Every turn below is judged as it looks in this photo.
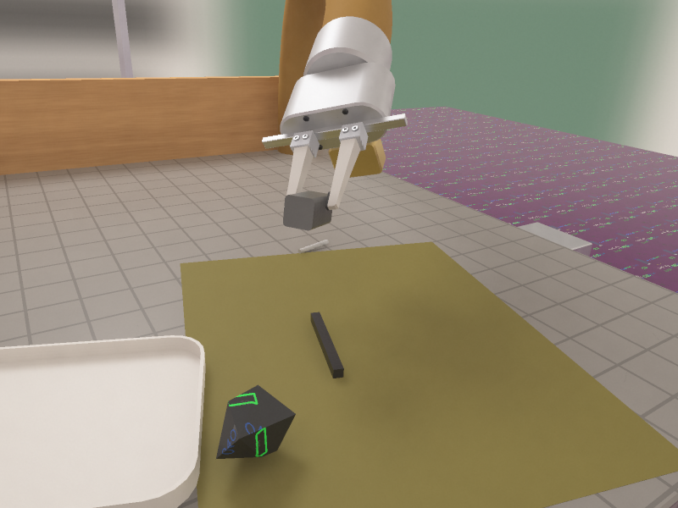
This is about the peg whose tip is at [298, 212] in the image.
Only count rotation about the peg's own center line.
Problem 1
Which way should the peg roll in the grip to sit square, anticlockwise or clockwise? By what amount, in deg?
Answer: anticlockwise, 15°
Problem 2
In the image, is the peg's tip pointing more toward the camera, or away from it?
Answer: toward
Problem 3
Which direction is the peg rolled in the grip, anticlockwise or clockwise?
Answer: clockwise
